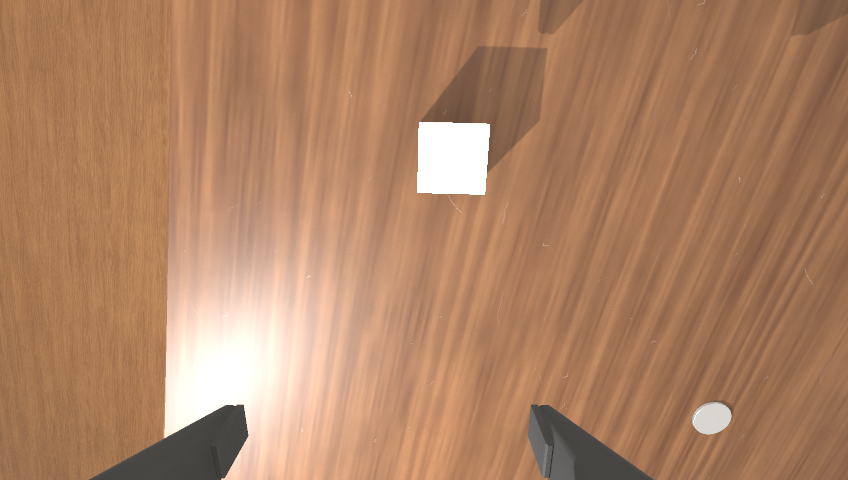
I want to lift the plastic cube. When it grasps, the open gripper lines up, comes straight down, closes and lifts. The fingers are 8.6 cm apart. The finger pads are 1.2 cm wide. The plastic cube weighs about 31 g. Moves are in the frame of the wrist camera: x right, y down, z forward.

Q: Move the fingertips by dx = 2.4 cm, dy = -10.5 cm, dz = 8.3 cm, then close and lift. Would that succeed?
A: Yes
